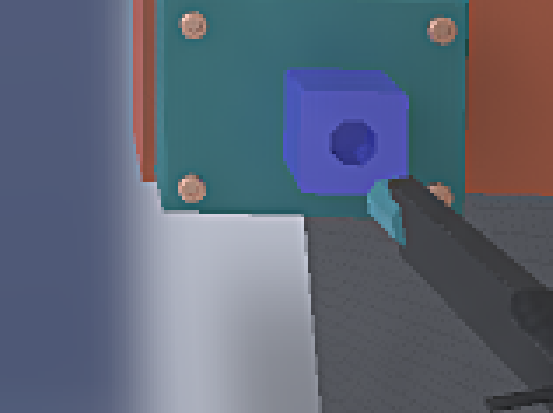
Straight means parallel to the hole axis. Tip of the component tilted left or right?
Left
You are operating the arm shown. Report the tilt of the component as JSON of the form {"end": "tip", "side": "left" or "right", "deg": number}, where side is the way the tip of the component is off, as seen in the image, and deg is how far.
{"end": "tip", "side": "left", "deg": 6}
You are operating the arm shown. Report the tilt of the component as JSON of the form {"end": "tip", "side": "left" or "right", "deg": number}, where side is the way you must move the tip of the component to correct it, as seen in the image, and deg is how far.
{"end": "tip", "side": "right", "deg": 6}
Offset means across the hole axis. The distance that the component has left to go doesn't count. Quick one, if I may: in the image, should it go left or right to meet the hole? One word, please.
right
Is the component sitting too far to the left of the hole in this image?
Yes
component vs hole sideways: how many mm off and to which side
1.5 mm, left
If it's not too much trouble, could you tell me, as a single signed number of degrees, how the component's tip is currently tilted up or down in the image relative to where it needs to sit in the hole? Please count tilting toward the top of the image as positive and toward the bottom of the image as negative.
-4°
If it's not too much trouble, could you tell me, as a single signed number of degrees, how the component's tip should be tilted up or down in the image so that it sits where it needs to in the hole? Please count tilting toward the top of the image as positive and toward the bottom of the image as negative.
+4°
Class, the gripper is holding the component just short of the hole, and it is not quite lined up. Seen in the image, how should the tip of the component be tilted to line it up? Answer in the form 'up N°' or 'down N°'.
up 4°
